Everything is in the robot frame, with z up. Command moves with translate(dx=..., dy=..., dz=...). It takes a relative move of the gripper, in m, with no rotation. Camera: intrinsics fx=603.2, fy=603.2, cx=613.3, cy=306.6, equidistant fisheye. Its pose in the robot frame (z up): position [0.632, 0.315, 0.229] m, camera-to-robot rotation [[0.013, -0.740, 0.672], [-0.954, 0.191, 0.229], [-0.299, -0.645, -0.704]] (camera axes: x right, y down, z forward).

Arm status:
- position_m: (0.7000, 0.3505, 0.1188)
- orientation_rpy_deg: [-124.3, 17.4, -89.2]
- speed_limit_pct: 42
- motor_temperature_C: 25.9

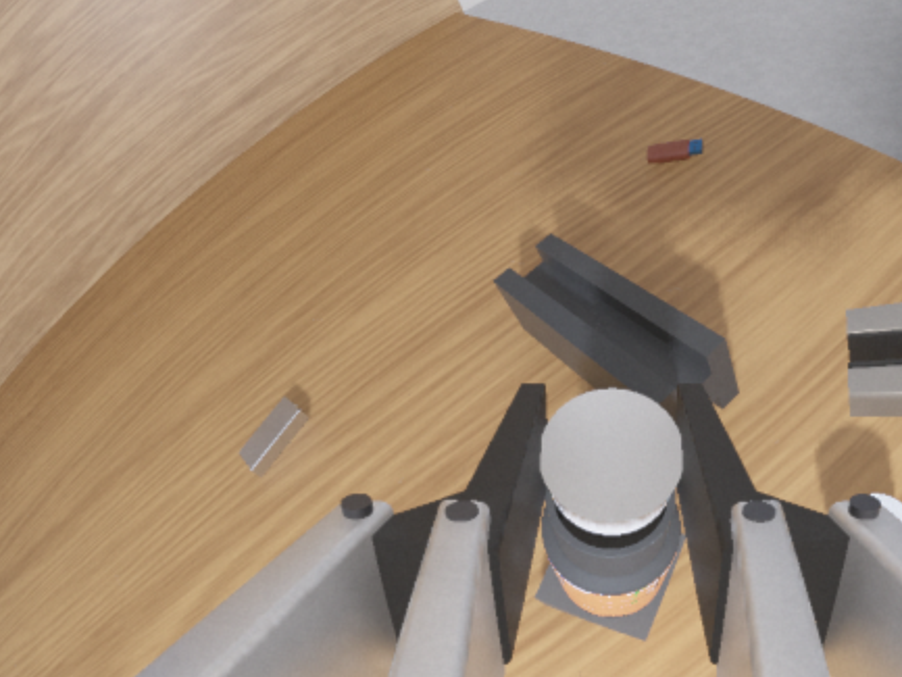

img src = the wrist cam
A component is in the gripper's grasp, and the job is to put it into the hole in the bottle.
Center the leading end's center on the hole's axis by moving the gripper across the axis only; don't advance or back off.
translate(dx=0.0000, dy=0.0001, dz=0.0000)

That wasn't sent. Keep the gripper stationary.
translate(dx=0.0000, dy=0.0000, dz=0.0000)
